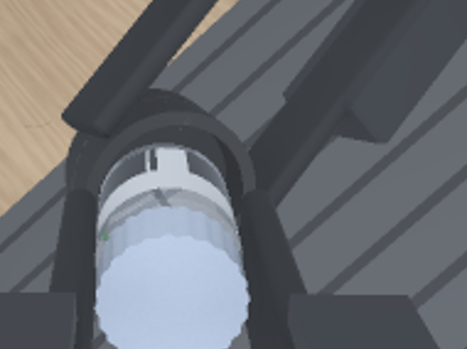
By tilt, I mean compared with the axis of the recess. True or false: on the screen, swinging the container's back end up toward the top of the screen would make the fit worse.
False

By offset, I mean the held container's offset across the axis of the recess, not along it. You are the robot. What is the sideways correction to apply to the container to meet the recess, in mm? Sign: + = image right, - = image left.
+5 mm

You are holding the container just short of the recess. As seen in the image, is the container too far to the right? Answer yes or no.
No

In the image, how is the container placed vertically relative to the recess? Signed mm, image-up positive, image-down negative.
+4 mm

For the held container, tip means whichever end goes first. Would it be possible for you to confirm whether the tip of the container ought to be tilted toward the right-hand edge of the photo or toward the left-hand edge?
It ought to be tilted toward the left-hand edge.
